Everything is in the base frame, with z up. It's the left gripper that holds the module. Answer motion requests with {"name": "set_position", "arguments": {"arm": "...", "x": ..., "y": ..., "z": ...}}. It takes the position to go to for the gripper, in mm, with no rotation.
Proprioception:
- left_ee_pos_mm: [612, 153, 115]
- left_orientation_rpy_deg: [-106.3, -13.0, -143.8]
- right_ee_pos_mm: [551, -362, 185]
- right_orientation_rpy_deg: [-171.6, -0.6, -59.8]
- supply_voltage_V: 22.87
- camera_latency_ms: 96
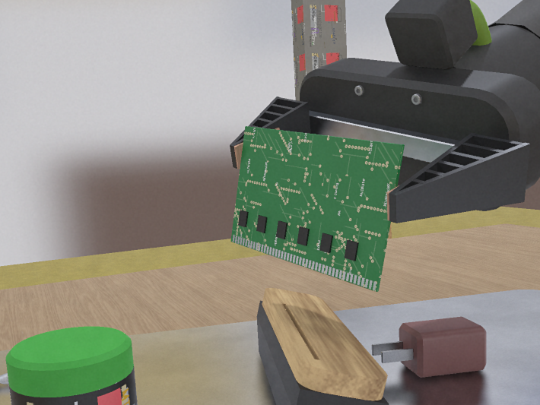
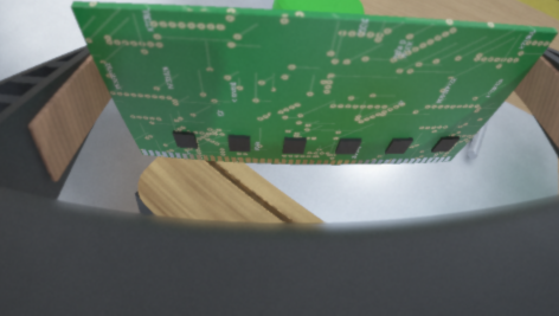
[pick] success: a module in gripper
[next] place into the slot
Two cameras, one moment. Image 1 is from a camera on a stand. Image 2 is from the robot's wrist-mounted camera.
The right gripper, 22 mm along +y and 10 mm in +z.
{"name": "set_position", "arguments": {"arm": "right", "x": 551, "y": -340, "z": 195}}
